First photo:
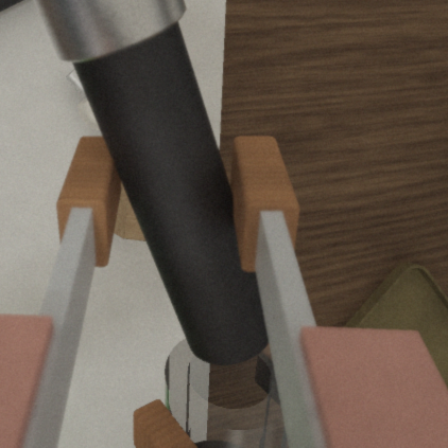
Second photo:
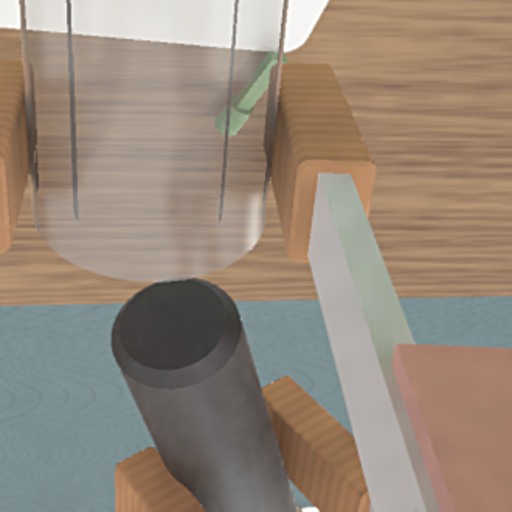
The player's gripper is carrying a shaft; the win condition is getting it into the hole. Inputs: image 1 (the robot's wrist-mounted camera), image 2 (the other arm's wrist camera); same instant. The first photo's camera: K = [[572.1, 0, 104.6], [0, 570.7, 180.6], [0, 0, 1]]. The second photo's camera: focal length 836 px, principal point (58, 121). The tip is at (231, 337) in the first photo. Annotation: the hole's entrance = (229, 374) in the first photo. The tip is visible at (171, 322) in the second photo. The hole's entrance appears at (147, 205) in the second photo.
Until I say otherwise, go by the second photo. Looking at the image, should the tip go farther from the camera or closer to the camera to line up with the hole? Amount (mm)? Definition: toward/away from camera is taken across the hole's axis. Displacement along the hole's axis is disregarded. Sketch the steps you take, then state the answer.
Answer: The second photo: tip at (171, 322), hole at (147, 205)
The first photo: tip at (231, 337), hole at (229, 374)
Let g be the gap along the axis, d the offset away from the second photo's camera, and s the offset to the right in the second photo
s ≈ 4.4 mm
In the second photo it looks 18.6 mm out along the axis: 0.81 g - 0.58 d + 0.01 s = 18.6
In the first photo it looks 8.9 mm out along the axis: 0.68 g + 0.52 d - 0.51 s = 8.9
Solving: g = 19.8 mm, d = -4.4 mm
=> farther, 4.4 mm
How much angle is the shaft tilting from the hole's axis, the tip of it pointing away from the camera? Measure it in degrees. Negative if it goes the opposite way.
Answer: -11
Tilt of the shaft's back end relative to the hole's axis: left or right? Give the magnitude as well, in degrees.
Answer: right, 15 degrees
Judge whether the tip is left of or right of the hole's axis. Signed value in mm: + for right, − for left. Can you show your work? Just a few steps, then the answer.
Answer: Tip at (171, 322), hole at (147, 205)
Gap along the axis ≈ 19.7 mm
Pushed straight in, it lands at (175, 223)
Its miss has a component of 29.0 px right
Scale that way ≈ 6.67 px/mm
Offset = 29.0 / 6.67 = 4.3 mm
=> 4.3
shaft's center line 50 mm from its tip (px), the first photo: (170, 168)
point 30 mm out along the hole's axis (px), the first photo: (236, 288)
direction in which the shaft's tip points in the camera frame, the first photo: [0.35, 0.83, 0.42]
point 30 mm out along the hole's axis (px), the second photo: (144, 348)
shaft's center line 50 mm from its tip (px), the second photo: (229, 475)
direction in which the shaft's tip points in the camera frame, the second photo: [-0.31, -0.74, -0.60]
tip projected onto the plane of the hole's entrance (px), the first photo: (227, 392)
